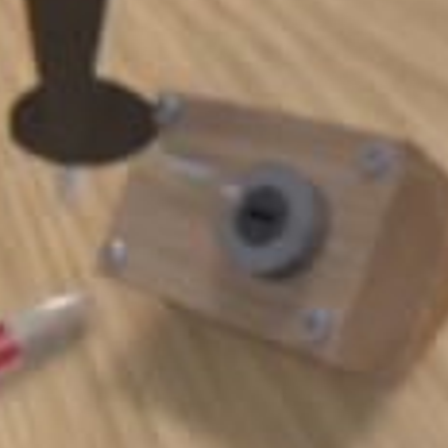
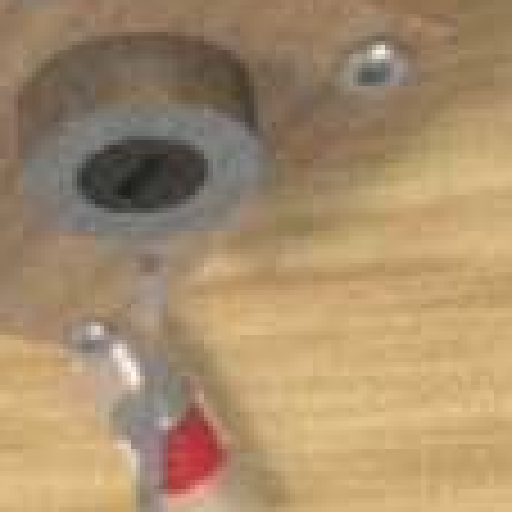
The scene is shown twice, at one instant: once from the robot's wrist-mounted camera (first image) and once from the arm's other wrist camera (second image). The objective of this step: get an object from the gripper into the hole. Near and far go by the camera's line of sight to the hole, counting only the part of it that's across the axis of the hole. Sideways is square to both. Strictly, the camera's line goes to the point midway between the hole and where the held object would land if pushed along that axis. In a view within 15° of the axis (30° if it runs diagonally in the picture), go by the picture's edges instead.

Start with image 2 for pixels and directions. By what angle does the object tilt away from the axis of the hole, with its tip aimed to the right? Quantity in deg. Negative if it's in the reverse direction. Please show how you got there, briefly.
Tip at (150, 256)
20 mm back along its center line: (148, 469)
If it were straight, that would be at (171, 457)
The difference has a component of 24.4 px to the left
At about 11.51 px/mm, that's 24.4 / 11.51 = 2.1 mm
Its tail end leans asin(2.1 / 20) = 6° that way, so its tip points to the right
Final answer: 6
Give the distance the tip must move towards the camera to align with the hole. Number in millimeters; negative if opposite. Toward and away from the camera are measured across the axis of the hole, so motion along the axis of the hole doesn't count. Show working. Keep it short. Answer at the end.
Image 2: tip at (150, 256), hole at (142, 176)
Image 1: tip at (239, 201), hole at (261, 216)
Let g be the gap along the axis, d the offset away from image 2's camera, and s the offset to the right in image 2
s ≈ 0.0 mm
In image 2 it looks 7.2 mm out along the axis: 0.84 g + 0.55 d = 7.2
In image 1 it looks -0.5 mm across the axis (down is positive): 0.69 d + 0.73 s = -0.5
Solving: g = 9.0 mm, d = -0.7 mm
Final answer: -0.7
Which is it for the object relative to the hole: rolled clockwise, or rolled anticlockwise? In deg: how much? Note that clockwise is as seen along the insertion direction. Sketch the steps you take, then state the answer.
Across its tip, its midline runs from (139, 256) to (161, 257)
Matched to the hole, that would run from (140, 254) to (159, 259)
So it's rolled about 30° anticlockwise
Final answer: 30° anticlockwise
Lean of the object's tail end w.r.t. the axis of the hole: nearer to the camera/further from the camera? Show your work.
If it were straight, the object would be seen about 59° from end-on
It's seen about 67° from end-on
Its tail end leans 67 - 59 = 8° further from the camera, so its tip points nearer to the camera
Final answer: further
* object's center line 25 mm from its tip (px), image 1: (143, 153)
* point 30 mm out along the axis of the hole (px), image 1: (170, 168)
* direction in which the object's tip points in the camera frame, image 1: [0.76, 0.18, 0.62]
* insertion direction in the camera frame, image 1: [0.66, 0.11, 0.74]
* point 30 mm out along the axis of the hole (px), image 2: (173, 470)
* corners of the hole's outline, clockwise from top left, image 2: (149, 153), (172, 159), (135, 198), (112, 193)
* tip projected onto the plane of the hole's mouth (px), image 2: (141, 172)
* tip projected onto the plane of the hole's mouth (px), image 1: (264, 214)
